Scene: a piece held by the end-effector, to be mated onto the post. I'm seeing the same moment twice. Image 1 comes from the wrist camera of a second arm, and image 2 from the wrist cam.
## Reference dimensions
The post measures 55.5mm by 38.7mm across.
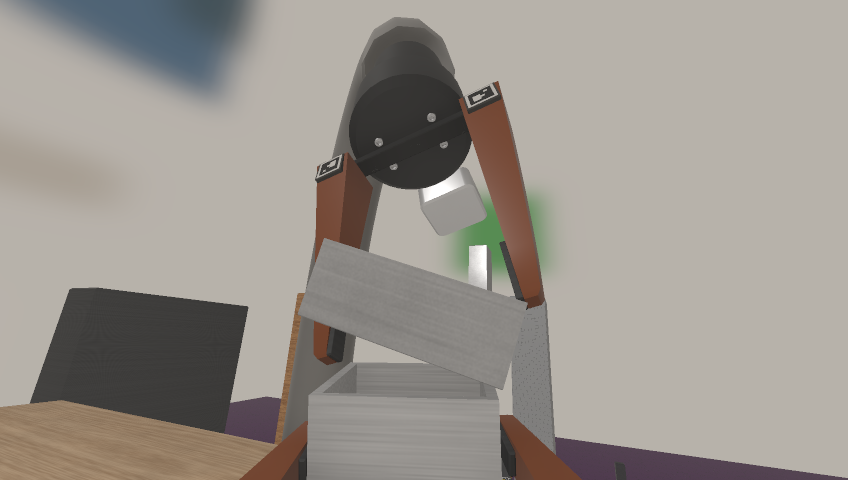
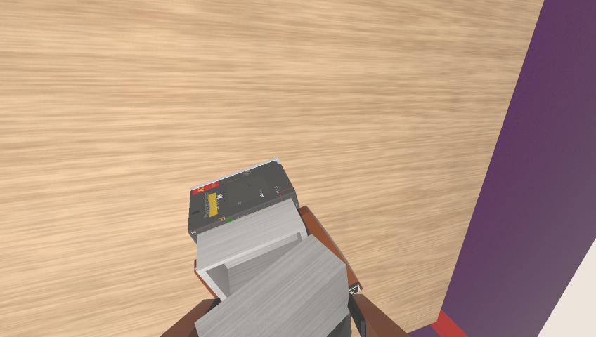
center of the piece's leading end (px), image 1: (408, 338)
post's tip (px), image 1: (410, 377)
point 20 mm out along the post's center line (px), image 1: (410, 318)
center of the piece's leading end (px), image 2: (271, 296)
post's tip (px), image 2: (263, 269)
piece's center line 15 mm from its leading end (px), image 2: (288, 321)
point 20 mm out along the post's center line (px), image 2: (272, 305)
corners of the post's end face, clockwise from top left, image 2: (196, 271), (305, 226), (316, 267), (226, 307)
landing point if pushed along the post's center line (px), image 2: (265, 272)
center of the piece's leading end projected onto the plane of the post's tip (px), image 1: (408, 380)

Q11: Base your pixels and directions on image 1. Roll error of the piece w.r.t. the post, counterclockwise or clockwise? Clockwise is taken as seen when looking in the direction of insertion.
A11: clockwise

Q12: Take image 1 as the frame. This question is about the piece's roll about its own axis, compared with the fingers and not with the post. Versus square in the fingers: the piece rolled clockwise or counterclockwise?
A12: counterclockwise

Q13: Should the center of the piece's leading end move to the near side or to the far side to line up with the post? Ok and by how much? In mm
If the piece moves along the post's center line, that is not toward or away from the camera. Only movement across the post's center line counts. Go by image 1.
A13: 3.6 mm to the far side

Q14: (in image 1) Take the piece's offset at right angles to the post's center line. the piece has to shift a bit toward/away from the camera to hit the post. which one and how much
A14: away, 3.6 mm

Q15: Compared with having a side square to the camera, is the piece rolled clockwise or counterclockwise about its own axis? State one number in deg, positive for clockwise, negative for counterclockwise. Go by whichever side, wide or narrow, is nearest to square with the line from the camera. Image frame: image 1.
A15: +7.2

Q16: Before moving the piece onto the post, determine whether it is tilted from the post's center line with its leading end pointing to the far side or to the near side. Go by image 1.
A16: far side

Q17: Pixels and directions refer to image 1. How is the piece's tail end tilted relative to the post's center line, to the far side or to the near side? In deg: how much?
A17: 1.9° to the near side

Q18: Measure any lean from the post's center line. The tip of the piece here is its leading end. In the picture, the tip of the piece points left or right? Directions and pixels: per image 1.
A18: left

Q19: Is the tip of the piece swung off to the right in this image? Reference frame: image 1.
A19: No.
